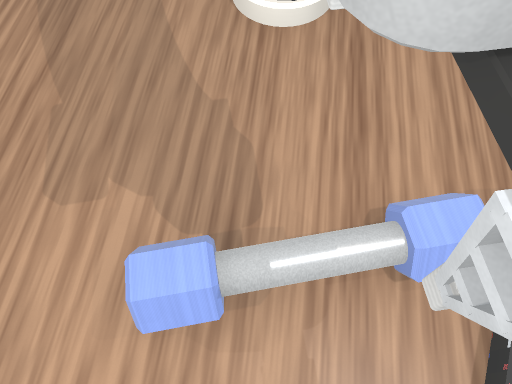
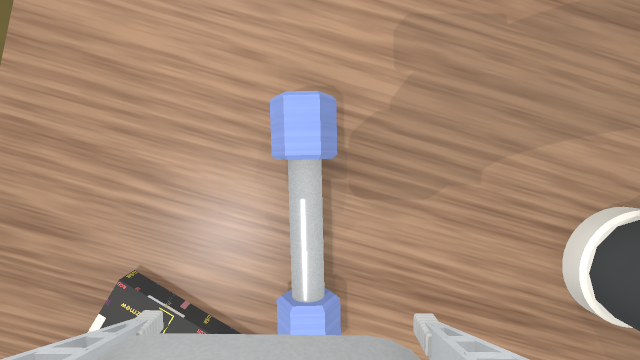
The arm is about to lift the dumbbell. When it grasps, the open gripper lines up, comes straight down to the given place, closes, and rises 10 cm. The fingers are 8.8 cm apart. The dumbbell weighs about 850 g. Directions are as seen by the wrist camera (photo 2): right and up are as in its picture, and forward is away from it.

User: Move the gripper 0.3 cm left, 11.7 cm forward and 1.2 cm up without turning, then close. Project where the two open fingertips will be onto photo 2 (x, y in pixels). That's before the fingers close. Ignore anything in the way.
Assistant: [237, 231] and [361, 233]

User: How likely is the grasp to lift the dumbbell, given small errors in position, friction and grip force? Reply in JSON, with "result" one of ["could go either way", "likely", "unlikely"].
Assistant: {"result": "could go either way"}

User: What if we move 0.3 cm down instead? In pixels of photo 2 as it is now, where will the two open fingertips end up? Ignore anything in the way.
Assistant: [163, 327] and [413, 330]

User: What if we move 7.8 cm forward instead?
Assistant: [227, 263] and [375, 264]
